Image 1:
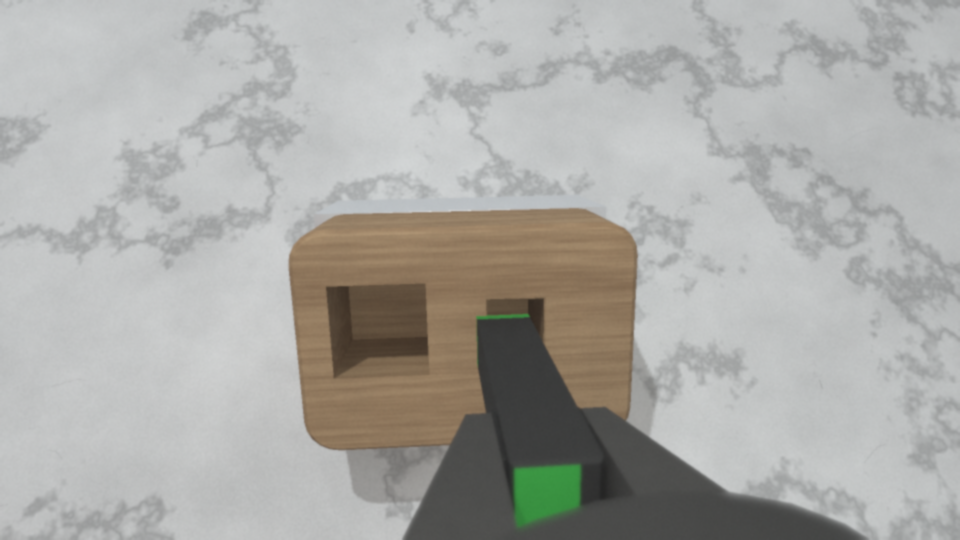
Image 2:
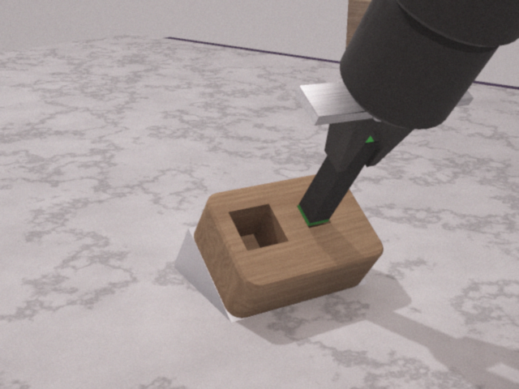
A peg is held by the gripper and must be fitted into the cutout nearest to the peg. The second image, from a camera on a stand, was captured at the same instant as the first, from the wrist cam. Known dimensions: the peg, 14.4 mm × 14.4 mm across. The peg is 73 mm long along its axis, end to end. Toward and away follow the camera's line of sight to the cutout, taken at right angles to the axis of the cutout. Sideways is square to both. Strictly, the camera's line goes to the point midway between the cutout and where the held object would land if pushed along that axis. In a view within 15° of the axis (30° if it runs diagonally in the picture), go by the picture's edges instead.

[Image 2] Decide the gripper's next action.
Shift the peg 0.1 cm right and 0.5 cm to the far side. Then push it straight in.
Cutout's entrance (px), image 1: (516, 326)
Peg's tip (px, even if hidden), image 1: (502, 338)
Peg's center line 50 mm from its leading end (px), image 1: (531, 428)
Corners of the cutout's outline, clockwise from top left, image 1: (487, 300), (544, 298), (543, 352), (488, 354)
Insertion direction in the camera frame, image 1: [-0.06, -0.23, 0.97]
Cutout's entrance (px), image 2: (314, 214)
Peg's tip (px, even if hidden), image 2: (312, 214)
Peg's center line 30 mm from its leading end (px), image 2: (331, 183)
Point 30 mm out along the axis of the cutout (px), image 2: (332, 184)
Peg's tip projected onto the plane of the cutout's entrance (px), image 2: (309, 218)
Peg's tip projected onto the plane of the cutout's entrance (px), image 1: (500, 334)
